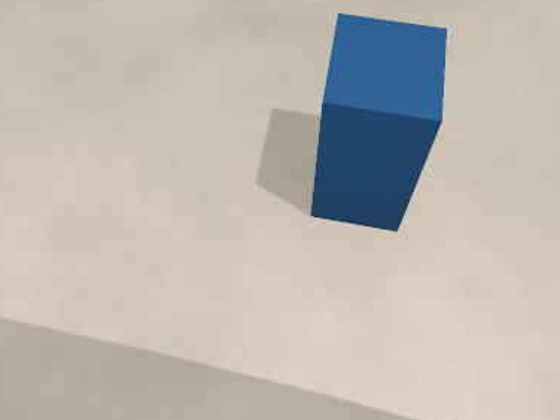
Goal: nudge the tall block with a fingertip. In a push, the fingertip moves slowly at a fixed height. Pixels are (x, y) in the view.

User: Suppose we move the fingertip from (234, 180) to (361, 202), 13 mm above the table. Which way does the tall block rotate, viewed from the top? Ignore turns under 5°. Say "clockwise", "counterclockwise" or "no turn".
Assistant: counterclockwise
